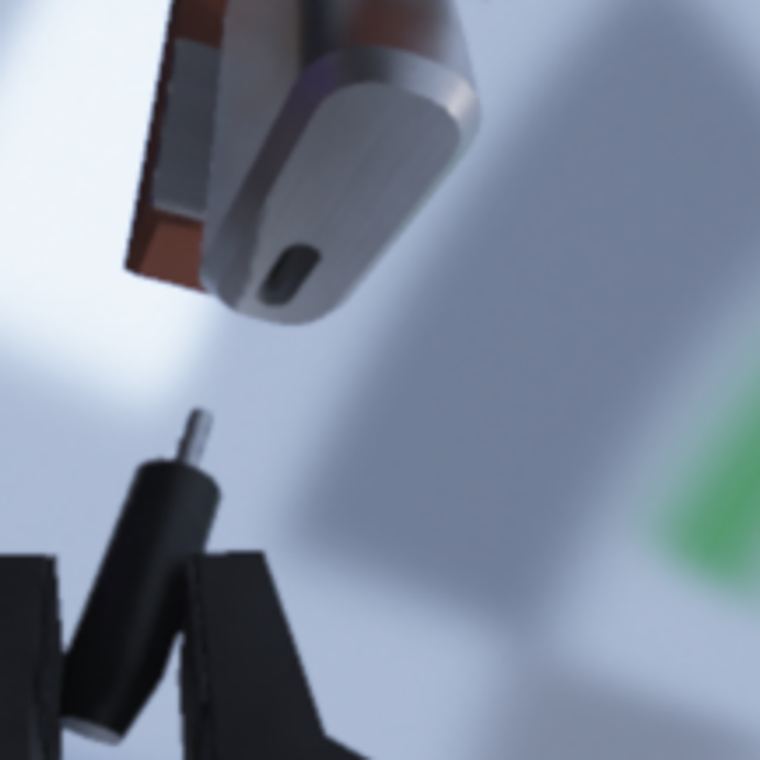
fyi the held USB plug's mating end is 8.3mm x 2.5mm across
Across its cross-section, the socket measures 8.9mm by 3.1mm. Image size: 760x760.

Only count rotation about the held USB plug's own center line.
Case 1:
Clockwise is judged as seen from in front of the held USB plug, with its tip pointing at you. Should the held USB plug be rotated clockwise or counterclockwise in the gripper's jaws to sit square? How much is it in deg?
Clockwise, 9 degrees
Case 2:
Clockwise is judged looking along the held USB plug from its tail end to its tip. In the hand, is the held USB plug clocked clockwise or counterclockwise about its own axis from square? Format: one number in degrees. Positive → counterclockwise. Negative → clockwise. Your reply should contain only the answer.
-9
